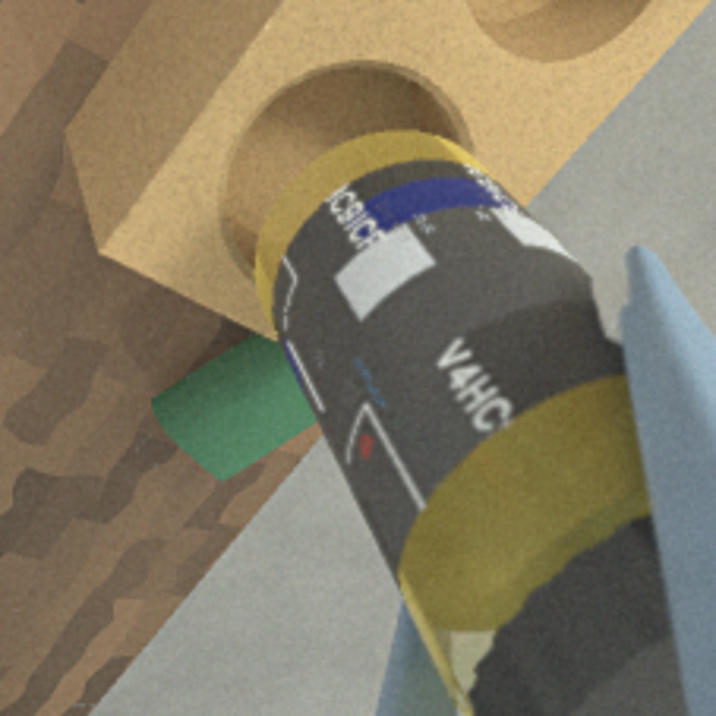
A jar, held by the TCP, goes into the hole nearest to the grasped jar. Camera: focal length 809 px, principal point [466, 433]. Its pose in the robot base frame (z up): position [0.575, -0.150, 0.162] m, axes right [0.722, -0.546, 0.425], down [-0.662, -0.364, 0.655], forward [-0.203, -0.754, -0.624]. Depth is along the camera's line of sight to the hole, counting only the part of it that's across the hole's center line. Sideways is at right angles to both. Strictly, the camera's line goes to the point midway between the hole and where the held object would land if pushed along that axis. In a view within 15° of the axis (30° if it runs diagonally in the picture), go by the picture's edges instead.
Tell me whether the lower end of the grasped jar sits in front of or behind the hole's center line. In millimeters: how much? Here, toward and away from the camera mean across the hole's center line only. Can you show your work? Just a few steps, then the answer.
Leading end at [380, 252], hole at [354, 199]
Gap along the axis ≈ 18.0 mm
Pushed straight in, it lands at [349, 208]
Its miss has a component of 3.7 px away from the viewer
Scale that way ≈ 4.2 px/mm
Offset = 3.7 / 4.2 = 0.9 mm
=> Behind, 0.9 mm
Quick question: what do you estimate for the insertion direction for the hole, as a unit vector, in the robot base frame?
[0.00, 0.00, -1.00]
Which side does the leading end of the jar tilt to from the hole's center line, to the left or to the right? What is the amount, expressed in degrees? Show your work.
Leading end at [380, 252]
50 mm back along its center line: [497, 417]
If it were straight, that would be at [496, 419]
The difference has a component of 1.4 px to the right
At about 6.46 px/mm, that's 1.4 / 6.46 = 0.2 mm
Its back end leans asin(0.2 / 50) = 0° that way
=> 0 degrees
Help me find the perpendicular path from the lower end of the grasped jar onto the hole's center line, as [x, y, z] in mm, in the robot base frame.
[2.1, 0.5, 0.0]
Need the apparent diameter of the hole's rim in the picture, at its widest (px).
252 px
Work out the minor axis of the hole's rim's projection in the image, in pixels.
219 px
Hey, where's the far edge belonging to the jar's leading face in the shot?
[431, 323]
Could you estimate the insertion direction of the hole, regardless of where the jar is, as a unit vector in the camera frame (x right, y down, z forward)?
[-0.43, -0.66, 0.62]
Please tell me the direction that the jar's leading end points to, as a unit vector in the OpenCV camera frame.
[-0.43, -0.65, 0.63]
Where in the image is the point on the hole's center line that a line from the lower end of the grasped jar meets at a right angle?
[386, 243]
